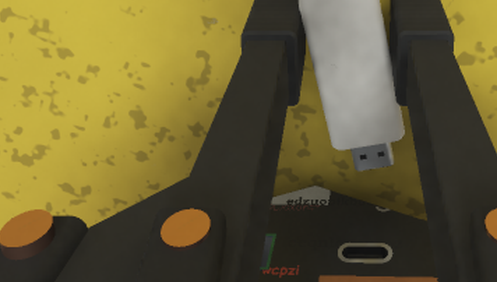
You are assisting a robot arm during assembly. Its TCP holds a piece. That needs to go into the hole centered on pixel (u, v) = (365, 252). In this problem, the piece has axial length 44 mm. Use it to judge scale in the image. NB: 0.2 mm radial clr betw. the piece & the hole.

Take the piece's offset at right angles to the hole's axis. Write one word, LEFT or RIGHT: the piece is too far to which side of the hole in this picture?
RIGHT
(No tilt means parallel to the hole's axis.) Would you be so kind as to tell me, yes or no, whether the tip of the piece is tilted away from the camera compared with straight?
No
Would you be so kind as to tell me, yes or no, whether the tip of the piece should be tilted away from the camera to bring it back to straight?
Yes
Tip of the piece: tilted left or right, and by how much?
Right by 9°
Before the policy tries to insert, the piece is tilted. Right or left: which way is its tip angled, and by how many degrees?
Right, 9 degrees
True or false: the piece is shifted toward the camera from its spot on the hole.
False
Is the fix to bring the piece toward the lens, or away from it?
Toward the lens, 12.5 mm.
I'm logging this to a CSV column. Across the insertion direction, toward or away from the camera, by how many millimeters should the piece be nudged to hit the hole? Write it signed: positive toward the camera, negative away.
12.5
